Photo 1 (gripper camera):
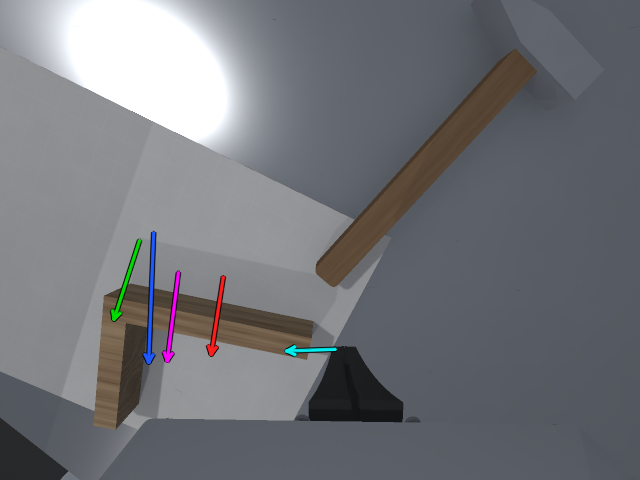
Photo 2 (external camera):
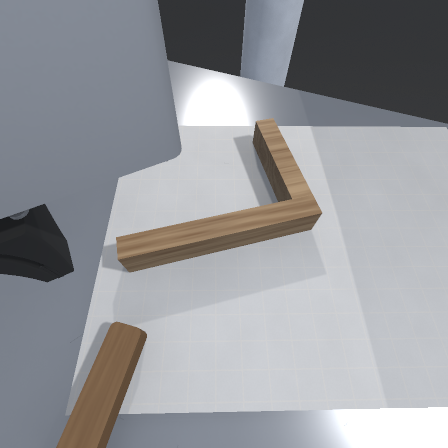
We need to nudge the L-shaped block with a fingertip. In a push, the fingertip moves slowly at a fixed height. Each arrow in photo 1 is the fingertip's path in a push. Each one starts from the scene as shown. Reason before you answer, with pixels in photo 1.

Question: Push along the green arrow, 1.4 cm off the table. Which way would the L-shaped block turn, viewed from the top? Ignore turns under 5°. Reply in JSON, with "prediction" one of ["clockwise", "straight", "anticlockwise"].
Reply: Center of mass: (178, 337)
Path: (139, 240) to (114, 319)
Looking along the push, its line passes 4.6 cm right of the center of mass.
Pushing on the right turns it counterclockwise.
Answer: {"prediction": "anticlockwise"}

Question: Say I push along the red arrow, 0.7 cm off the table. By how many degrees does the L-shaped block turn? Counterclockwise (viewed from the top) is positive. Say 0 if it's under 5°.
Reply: Center of mass: (178, 337)
Path: (223, 277) to (211, 354)
Looking along the push, its line passes 2.3 cm left of the center of mass.
Pushing on the left turns it clockwise.
Answer: -28
